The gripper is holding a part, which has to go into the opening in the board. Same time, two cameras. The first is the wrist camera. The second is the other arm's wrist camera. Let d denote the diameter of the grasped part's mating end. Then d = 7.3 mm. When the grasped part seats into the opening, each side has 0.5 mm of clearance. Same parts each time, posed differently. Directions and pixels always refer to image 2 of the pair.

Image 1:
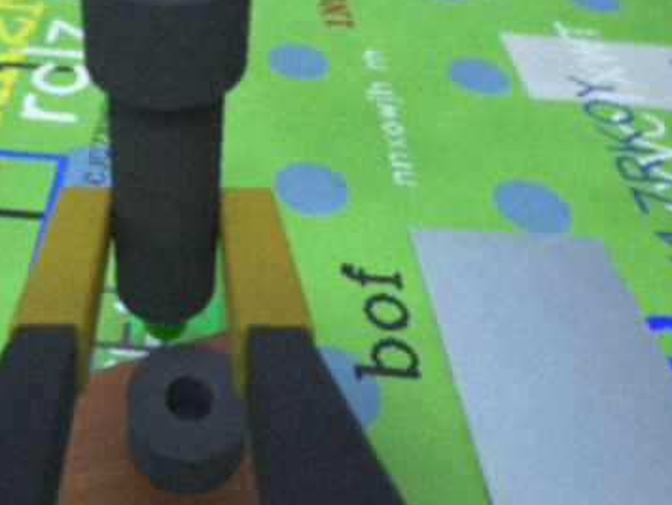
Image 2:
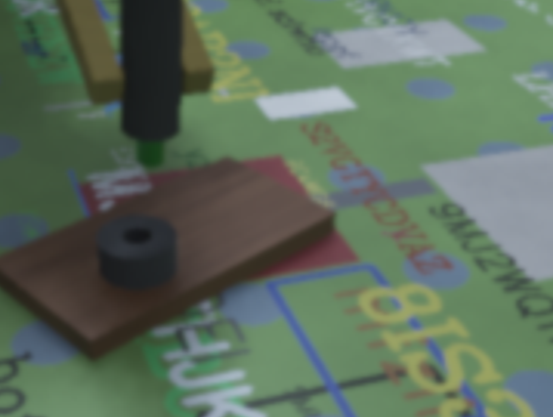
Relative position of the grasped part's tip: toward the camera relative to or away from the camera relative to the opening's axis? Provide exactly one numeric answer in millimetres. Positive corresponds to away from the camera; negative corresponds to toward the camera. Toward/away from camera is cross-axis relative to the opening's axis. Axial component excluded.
2
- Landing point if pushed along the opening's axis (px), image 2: (153, 230)
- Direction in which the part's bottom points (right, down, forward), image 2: [-0.05, 0.79, 0.61]

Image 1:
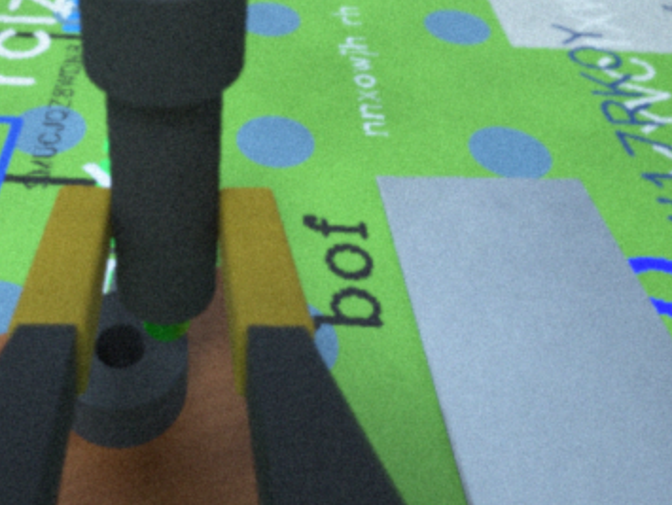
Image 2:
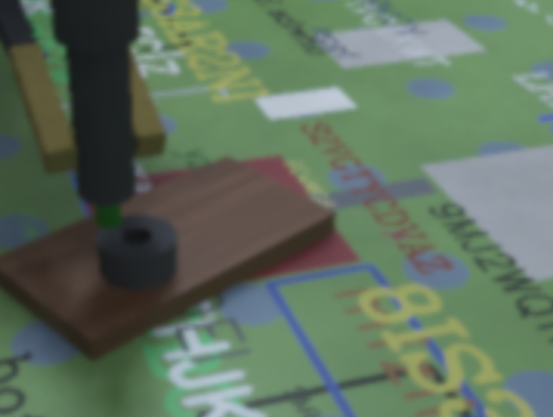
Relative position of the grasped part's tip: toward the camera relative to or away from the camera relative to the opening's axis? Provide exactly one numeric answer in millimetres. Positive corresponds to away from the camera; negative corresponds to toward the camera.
-2
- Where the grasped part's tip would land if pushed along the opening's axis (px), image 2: (110, 240)
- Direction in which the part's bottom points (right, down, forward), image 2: [-0.02, 0.78, 0.63]

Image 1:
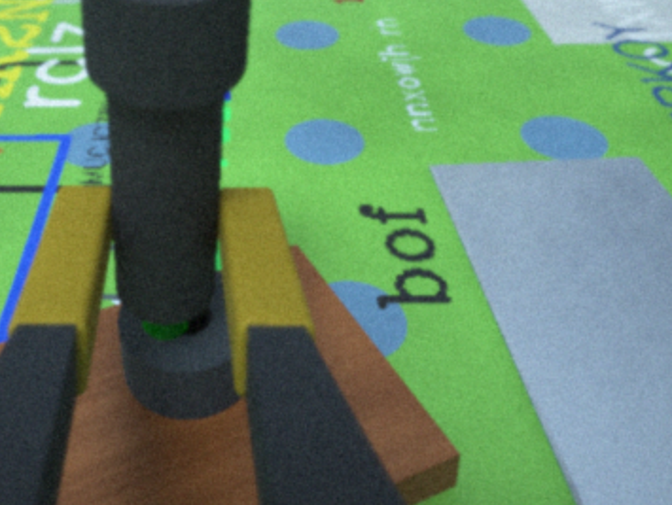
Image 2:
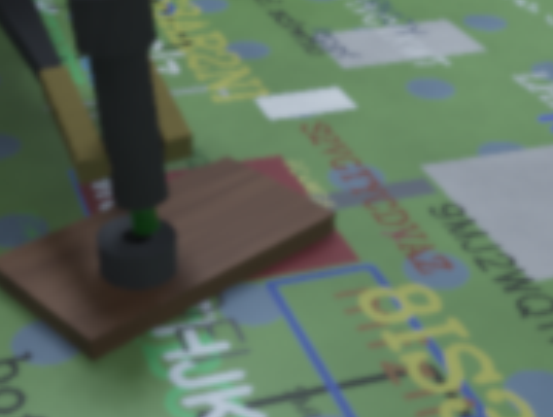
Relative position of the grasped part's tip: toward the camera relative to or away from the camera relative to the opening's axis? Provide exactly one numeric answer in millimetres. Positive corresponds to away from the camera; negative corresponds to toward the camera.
2
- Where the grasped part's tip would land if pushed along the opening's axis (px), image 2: (146, 230)
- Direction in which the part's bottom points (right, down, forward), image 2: [0.10, 0.82, 0.56]

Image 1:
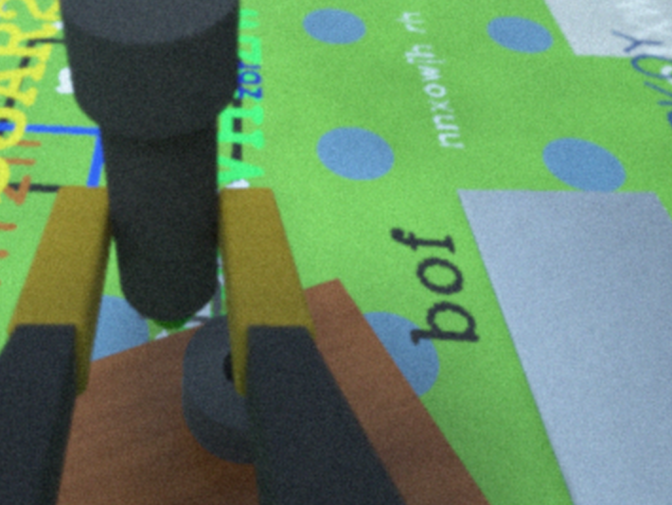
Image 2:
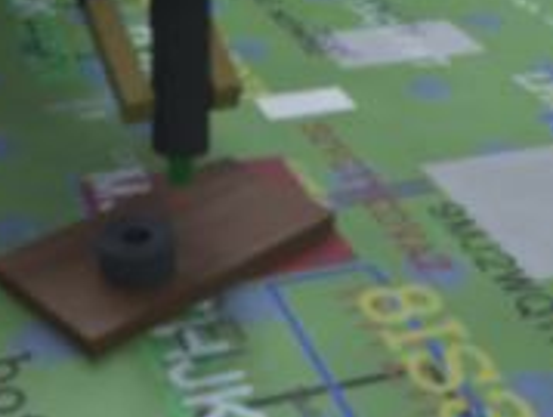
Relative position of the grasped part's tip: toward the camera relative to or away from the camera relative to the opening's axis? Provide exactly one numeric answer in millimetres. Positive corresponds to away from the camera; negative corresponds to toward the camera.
3
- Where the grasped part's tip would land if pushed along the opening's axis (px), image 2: (182, 227)
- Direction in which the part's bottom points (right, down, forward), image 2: [-0.02, 0.83, 0.55]
